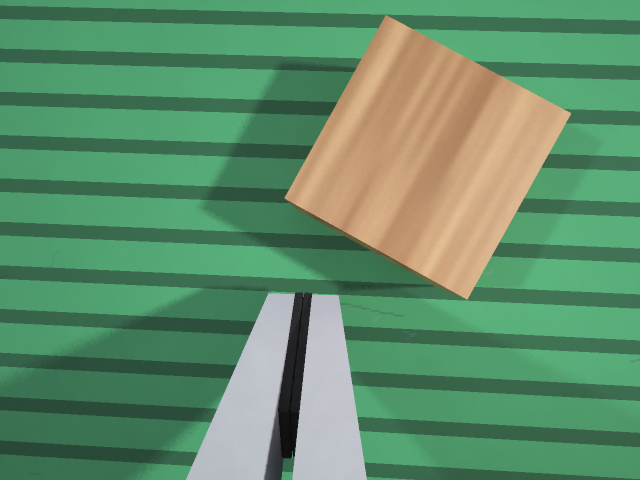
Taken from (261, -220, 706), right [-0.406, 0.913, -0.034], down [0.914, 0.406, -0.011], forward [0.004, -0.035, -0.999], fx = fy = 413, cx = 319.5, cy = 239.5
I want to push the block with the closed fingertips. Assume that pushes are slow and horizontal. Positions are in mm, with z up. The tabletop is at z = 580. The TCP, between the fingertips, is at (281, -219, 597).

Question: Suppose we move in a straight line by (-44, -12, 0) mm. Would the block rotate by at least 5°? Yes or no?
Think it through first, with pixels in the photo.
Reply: The push goes from (304, 314) to (328, 144).
In the photo, it goes mostly up.
The center of mass is at (413, 168).
The push's line passes left of the center of mass.
Pushing up, left of the center of mass, turns it clockwise.
Answer: Yes

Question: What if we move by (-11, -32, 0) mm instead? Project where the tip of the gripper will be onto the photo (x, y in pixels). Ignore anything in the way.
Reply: (212, 229)

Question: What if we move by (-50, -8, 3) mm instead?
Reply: (355, 126)

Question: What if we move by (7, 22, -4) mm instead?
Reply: (370, 368)
